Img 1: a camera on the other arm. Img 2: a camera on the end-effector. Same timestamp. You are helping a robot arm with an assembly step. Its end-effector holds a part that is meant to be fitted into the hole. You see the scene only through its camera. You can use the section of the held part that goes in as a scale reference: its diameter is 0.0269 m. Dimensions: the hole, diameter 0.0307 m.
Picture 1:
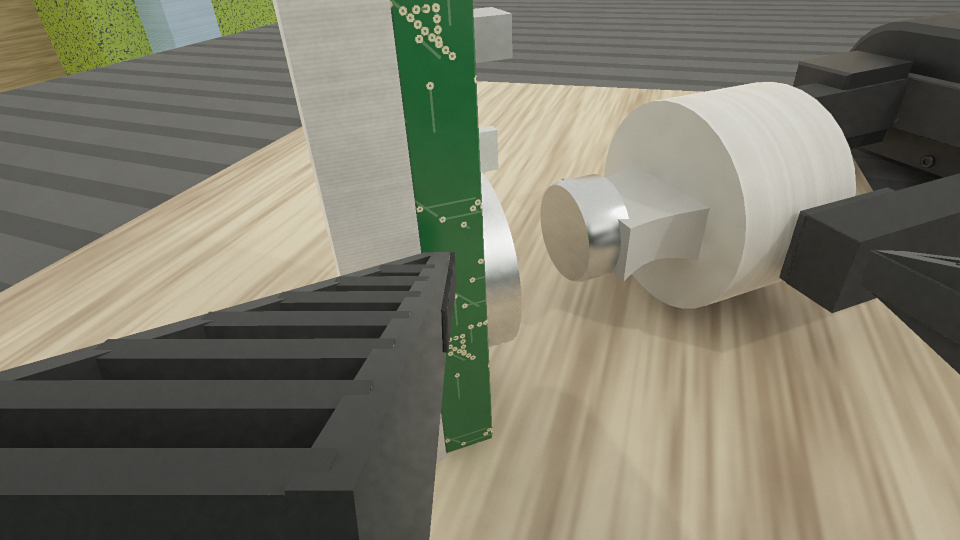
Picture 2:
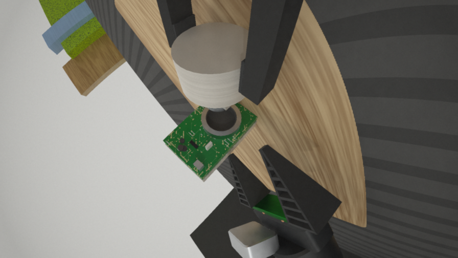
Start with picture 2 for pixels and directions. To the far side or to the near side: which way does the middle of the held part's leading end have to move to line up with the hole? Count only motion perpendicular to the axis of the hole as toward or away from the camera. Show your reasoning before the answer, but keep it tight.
Picture 2: tip at [218, 100], hole at [221, 117]
Picture 1: tip at [562, 233], hole at [485, 255]
Let g be the gap along the axis, d the offset away from picture 2's camera, and s the offset to the right in picture 2
s ≈ -2.1 mm
In picture 2 it looks 15.8 mm out along the axis: 0.48 g + 0.88 d + 0.01 s = 15.8
In picture 1 it looks 21.0 mm out along the axis: 0.96 g - 0.27 d + 0.06 s = 21.0
Solving: g = 23.5 mm, d = 5.2 mm
Answer: Near side
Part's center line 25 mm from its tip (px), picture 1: [642, 213]
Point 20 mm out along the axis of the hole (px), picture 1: [560, 237]
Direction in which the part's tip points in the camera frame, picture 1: [-0.93, 0.24, -0.29]
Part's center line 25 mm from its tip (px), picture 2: [217, 83]
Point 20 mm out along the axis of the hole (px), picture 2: [221, 107]
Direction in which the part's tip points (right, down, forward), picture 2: [0.00, 0.44, 0.90]
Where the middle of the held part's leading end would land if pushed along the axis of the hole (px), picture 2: [219, 112]
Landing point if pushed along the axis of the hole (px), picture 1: [478, 253]

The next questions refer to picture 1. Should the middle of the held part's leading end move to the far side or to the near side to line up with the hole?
Near side

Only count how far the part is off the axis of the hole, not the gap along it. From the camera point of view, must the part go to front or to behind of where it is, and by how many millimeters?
To front, 5.6 mm

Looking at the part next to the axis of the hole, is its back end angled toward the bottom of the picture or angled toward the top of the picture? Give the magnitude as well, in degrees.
1° up

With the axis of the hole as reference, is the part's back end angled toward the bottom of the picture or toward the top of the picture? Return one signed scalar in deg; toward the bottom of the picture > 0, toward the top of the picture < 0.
-1
